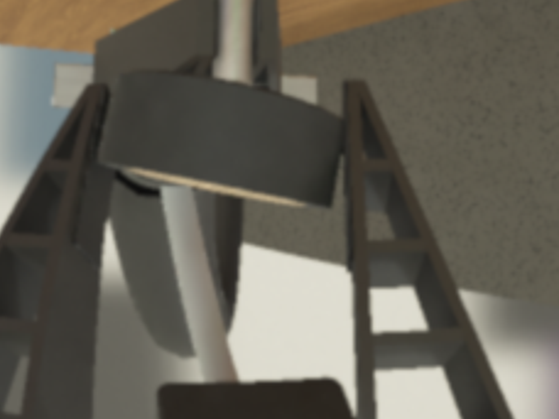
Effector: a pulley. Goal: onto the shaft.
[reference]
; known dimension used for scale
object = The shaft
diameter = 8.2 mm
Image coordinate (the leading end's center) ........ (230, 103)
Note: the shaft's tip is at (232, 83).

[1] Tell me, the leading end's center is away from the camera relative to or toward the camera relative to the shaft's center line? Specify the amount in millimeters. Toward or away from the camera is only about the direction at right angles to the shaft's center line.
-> Hard to tell from this view: probably between 13 mm toward and 1 mm toward. I'd look again from closer, or from another side.
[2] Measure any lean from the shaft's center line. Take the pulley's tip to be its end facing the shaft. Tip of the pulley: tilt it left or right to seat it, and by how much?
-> Left by 11°
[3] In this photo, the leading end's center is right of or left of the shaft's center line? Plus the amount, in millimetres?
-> 0 mm
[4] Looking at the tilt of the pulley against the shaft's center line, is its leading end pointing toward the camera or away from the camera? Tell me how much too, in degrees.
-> 1° away
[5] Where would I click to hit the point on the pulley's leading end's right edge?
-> (344, 126)
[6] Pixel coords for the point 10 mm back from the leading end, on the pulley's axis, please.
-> (221, 151)
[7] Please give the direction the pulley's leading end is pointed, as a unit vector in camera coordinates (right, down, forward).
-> [0.16, -0.96, 0.22]
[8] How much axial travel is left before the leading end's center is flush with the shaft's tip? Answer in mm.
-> 5 mm
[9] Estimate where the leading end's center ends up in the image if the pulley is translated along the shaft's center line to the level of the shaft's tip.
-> (231, 81)
